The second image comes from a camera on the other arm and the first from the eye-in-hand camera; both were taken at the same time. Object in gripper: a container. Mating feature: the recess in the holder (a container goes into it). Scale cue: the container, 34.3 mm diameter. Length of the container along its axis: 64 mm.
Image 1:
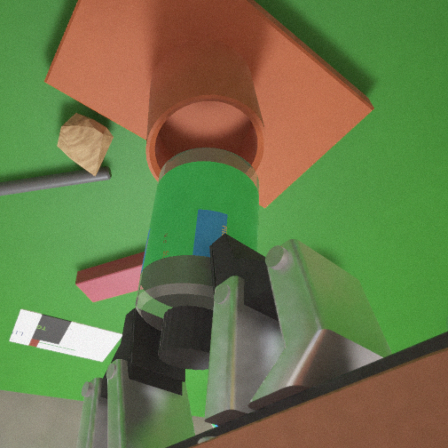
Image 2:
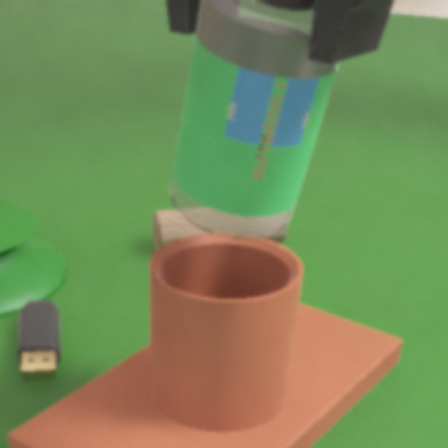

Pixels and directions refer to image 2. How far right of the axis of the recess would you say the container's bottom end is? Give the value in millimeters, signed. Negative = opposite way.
0
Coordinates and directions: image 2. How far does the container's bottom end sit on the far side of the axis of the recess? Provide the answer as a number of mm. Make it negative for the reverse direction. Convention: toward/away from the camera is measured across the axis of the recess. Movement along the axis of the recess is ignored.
0
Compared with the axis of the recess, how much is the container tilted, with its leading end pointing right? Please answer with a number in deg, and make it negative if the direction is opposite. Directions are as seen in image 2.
-9.3
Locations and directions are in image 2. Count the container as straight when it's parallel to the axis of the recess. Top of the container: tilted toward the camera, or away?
Toward
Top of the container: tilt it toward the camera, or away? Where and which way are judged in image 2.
Away
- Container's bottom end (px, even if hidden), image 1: [208, 182]
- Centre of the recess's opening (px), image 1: [206, 153]
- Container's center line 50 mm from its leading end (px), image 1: [194, 313]
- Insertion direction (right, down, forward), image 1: [0.00, -0.78, 0.62]
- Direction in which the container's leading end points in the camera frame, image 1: [0.13, -0.87, 0.48]
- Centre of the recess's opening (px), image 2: [225, 264]
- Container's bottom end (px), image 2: [229, 208]
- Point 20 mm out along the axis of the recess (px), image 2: [229, 195]
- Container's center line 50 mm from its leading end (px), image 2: [277, 5]
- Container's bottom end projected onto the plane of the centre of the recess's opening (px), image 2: [225, 264]
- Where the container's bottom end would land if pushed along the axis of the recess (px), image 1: [206, 153]
